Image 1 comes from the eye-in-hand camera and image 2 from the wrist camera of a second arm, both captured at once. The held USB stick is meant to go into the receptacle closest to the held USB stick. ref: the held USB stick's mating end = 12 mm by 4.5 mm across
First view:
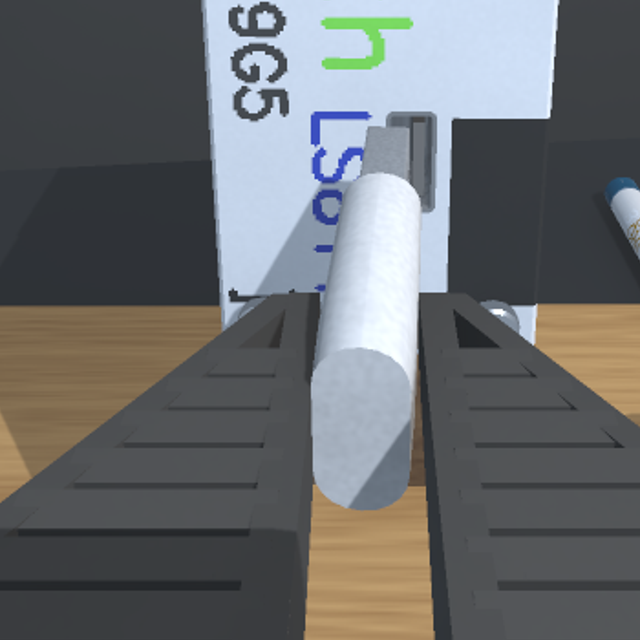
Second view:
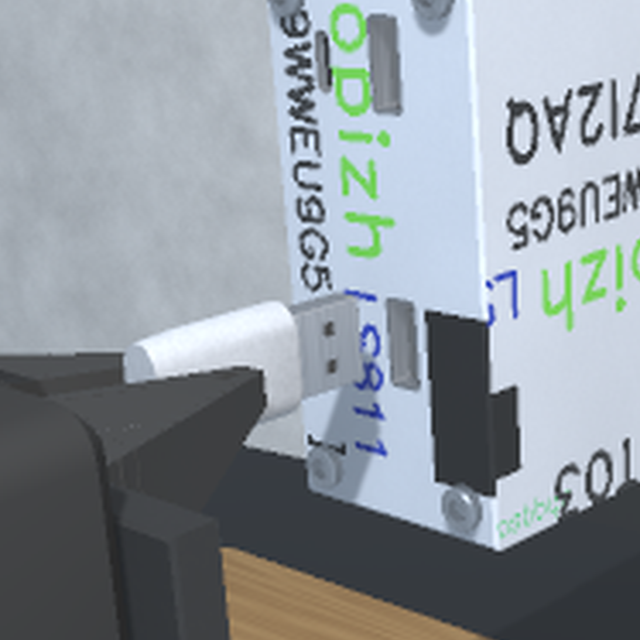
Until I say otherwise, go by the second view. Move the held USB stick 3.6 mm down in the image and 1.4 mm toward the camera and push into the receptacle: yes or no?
No. Swing the held USB stick's tail end 3° toward the camera, pivoting on its tip. Then make that move, and slide it straight in.
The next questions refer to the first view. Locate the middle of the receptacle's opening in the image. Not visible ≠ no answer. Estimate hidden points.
(411, 163)
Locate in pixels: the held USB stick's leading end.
(388, 175)
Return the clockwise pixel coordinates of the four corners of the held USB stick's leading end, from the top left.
(367, 124), (410, 126), (408, 224), (367, 222)
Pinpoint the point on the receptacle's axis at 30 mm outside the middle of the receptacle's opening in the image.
(418, 345)
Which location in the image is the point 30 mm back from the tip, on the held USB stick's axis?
(366, 380)
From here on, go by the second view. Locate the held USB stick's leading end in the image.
(351, 335)
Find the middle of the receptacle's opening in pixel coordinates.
(403, 344)
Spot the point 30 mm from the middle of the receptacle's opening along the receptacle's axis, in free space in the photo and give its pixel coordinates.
(242, 401)
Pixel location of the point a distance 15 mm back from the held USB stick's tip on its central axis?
(266, 361)
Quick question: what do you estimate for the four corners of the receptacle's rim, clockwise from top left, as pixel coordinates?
(388, 300), (412, 304), (417, 388), (393, 382)
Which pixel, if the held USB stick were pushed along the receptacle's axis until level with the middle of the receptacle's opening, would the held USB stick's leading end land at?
(388, 322)
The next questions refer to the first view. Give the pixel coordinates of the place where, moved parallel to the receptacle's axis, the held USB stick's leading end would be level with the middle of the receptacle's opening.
(388, 141)
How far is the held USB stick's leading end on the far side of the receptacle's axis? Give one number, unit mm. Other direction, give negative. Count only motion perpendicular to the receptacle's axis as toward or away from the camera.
-2.9
